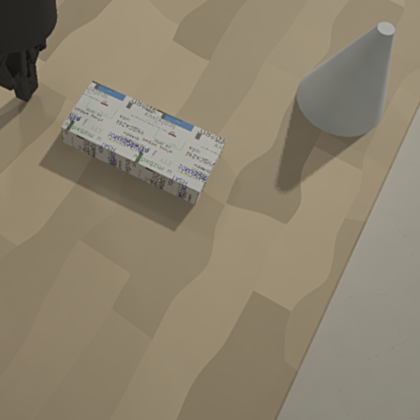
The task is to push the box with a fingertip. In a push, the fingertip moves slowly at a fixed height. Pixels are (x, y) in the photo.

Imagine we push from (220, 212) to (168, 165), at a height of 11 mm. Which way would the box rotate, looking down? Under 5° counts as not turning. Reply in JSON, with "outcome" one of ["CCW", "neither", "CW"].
{"outcome": "neither"}
